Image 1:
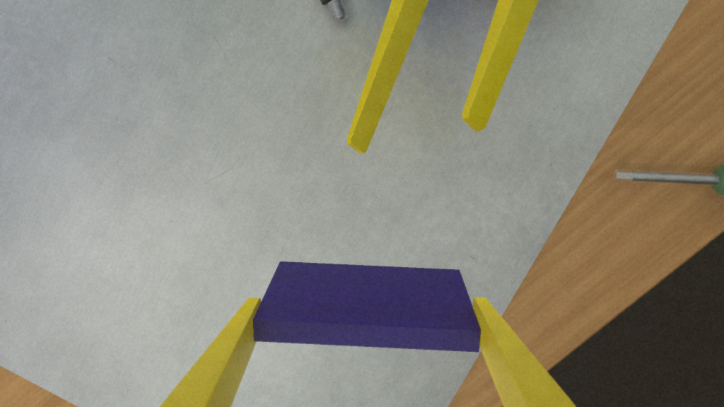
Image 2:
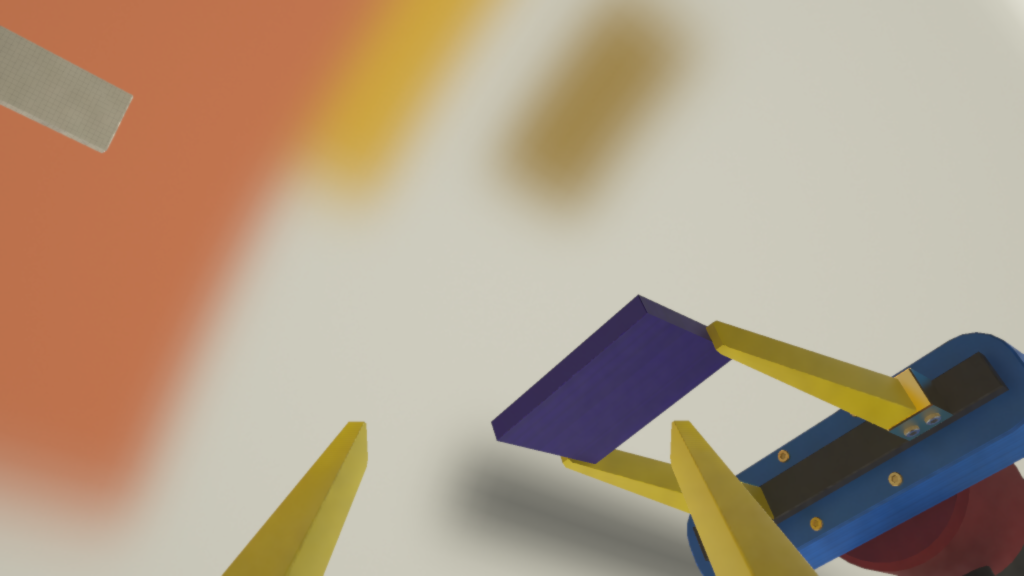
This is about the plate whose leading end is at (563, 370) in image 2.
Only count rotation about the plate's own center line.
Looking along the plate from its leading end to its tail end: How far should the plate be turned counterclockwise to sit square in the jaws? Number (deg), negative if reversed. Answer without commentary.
-3

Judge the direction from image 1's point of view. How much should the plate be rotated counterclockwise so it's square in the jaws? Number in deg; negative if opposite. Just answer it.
3

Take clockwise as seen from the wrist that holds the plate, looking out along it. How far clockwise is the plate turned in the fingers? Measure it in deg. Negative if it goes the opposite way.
3

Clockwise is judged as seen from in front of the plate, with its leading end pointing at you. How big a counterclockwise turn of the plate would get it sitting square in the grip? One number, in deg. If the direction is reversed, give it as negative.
-3
